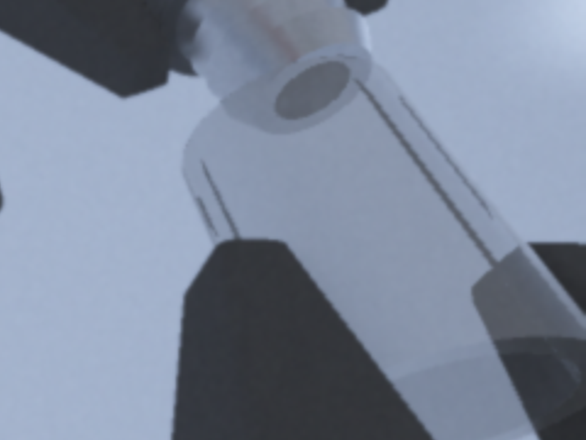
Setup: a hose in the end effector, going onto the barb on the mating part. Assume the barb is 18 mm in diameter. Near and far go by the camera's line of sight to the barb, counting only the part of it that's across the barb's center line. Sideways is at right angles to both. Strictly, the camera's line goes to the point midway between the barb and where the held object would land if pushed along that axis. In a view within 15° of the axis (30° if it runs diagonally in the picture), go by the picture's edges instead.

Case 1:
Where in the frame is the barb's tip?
(311, 91)
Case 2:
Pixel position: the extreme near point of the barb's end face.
(290, 64)
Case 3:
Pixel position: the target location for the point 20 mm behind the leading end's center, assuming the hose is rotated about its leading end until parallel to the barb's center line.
(381, 261)
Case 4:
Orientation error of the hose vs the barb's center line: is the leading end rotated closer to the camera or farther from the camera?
Farther
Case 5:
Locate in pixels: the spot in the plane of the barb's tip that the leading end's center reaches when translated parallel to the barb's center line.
(250, 95)
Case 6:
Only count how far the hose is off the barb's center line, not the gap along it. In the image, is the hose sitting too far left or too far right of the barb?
Left
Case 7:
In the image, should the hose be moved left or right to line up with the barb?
Right
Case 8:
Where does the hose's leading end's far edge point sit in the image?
(323, 184)
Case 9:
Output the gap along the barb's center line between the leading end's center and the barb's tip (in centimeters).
0.84
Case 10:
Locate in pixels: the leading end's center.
(284, 138)
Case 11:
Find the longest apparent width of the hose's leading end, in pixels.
232
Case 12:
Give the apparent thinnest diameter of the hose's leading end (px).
127
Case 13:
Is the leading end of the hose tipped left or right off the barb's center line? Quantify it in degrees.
5° right
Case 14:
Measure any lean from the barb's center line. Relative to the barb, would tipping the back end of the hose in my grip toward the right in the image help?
Yes
